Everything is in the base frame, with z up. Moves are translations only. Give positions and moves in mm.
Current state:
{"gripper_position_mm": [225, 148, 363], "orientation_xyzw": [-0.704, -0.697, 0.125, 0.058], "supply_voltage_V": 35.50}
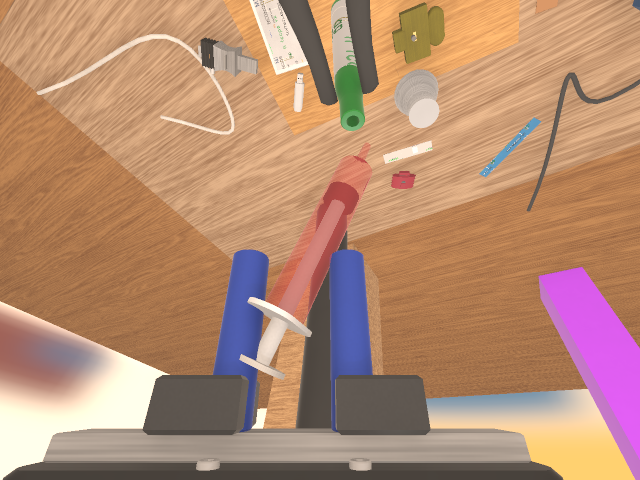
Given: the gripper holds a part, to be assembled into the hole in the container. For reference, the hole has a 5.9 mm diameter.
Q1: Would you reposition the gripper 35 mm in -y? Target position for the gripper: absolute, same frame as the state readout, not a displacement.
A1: [225, 113, 363]
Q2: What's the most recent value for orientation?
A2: [-0.704, -0.697, 0.125, 0.058]
